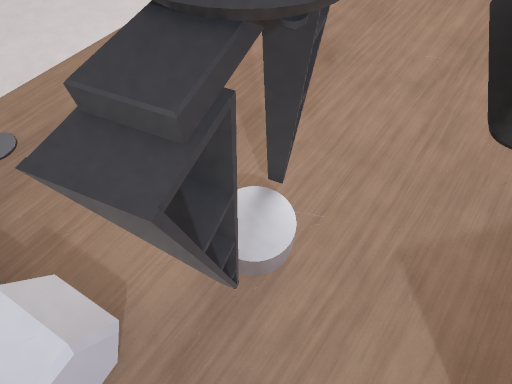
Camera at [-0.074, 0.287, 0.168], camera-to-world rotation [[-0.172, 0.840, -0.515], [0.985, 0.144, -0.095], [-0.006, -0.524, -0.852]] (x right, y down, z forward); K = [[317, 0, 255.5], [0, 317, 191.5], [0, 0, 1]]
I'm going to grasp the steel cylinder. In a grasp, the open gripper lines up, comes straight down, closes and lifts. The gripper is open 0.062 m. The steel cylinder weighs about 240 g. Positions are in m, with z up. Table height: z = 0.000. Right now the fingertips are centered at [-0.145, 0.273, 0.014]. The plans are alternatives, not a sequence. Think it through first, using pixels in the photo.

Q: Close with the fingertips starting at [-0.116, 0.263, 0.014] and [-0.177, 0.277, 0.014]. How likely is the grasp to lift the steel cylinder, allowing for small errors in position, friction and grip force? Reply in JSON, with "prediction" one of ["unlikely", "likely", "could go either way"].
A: Open fingertips: [223, 275] and [270, 178]
Their height above the table: 0.014 m
Way in: clear.
The fingers overlap it by 0.008 m from their tips.
Width at the pads: 0.042 m
Once gripped, the pads press on it head-on.
Weight: about 240 g
Center of mass: [254, 230], 0.004 m horizontally from the middle of where it's gripped
The pads can hold that.
Answer: {"prediction": "likely"}

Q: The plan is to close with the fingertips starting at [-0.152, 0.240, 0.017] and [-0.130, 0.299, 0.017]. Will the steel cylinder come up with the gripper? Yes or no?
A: Open fingertips: [197, 203] and [299, 258]
Their height above the table: 0.017 m
Way in: clear.
The fingers overlap it by 0.004 m from their tips.
Width at the pads: 0.042 m
Once gripped, the pads press on it head-on.
Weight: about 240 g
Center of mass: [254, 230], 0.004 m horizontally from the middle of where it's gripped
The pads can hold that.
Answer: Yes

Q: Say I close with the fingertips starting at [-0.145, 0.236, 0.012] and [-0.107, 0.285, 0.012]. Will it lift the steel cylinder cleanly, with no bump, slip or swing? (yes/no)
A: Open fingertips: [188, 218] and [265, 304]
Their height above the table: 0.012 m
Way in: clear.
The fingers overlap it by 0.010 m from their tips.
They meet a corner or a slope.
That's too steep for friction to hold.
Answer: no
